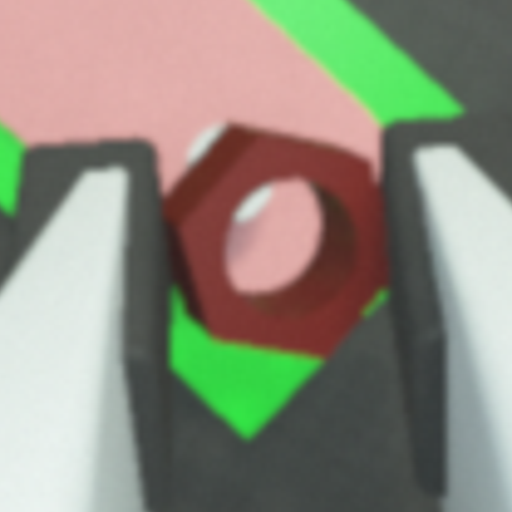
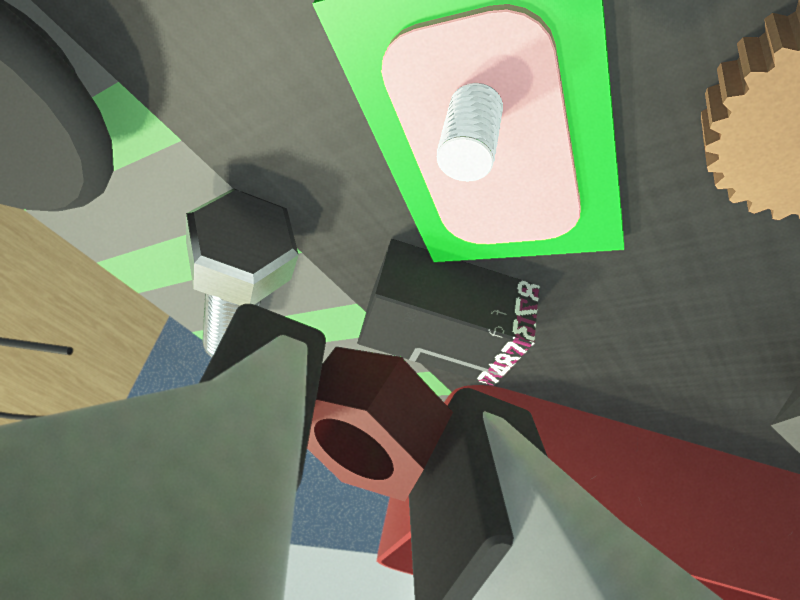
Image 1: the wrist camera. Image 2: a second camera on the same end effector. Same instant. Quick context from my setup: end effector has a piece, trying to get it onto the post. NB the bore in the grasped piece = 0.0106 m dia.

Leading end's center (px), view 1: (258, 227)
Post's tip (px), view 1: (228, 178)
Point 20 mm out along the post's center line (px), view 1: (224, 202)
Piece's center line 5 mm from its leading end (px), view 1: (278, 239)
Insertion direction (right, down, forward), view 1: [0.06, -0.01, 1.00]
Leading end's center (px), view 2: (386, 396)
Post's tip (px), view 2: (464, 161)
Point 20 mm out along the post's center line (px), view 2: (445, 251)
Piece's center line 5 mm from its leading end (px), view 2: (367, 427)
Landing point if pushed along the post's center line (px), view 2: (444, 156)
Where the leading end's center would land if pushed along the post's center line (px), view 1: (257, 168)
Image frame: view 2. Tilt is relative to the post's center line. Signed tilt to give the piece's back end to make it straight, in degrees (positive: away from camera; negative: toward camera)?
+10°
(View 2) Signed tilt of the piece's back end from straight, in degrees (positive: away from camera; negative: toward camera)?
-10°
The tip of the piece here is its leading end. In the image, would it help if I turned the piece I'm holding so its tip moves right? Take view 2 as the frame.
No
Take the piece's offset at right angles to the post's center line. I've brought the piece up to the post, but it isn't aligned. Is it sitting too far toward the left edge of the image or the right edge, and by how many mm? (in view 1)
The right edge, 3.2 mm
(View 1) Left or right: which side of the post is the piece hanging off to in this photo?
right
